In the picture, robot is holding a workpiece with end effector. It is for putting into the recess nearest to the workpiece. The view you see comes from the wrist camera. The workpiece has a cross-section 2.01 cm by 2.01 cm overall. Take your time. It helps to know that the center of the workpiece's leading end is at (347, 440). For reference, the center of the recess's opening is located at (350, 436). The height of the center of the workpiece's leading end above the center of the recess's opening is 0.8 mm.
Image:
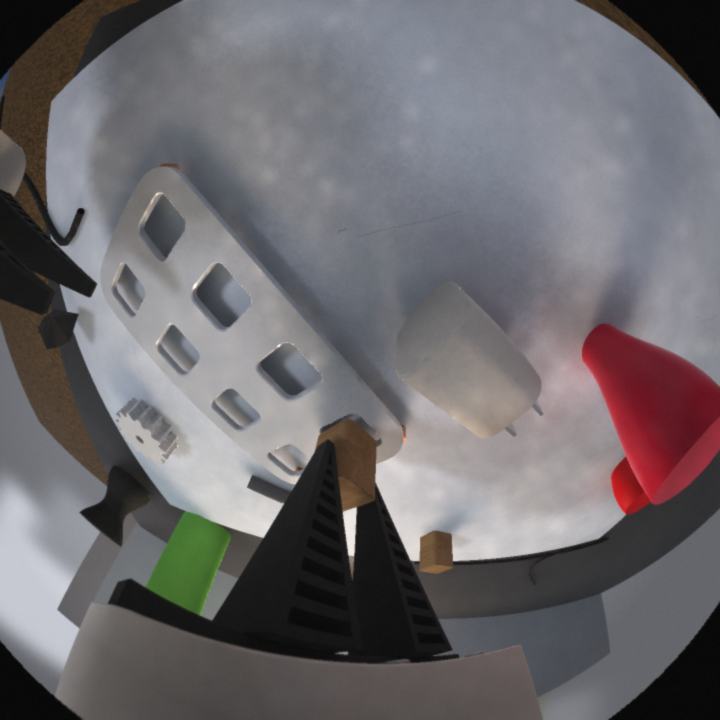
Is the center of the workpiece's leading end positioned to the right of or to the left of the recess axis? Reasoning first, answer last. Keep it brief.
Leading end at (347, 440), recess at (350, 436)
Gap along the axis ≈ 0.8 mm
Pushed straight in, it lands at (347, 438)
Its miss has a component of 2.7 px left
Scale that way ≈ 2.29 px/mm
Offset = 2.7 / 2.29 = 1.2 mm
Answer: left

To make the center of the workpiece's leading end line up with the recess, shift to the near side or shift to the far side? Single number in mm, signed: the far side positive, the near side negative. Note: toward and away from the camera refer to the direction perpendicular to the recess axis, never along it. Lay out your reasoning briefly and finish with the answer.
Leading end at (347, 440), recess at (350, 436)
Gap along the axis ≈ 0.8 mm
Pushed straight in, it lands at (347, 438)
Its miss has a component of 2.6 px to the far side
Scale that way ≈ 1.53 px/mm
Offset = 2.6 / 1.53 = 1.7 mm
Answer: -1.7

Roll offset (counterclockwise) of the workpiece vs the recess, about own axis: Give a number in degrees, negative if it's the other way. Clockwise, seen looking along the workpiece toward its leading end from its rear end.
3
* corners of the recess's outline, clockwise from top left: (317, 430), (355, 412), (384, 442), (347, 457)
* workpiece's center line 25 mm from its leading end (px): (340, 487)
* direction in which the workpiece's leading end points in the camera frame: [0.10, -0.49, 0.86]
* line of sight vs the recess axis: 47°
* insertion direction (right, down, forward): [0.15, -0.51, 0.85]
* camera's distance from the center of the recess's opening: 12.2 cm
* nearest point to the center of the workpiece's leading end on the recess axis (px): (350, 438)
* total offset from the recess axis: 2.1 mm
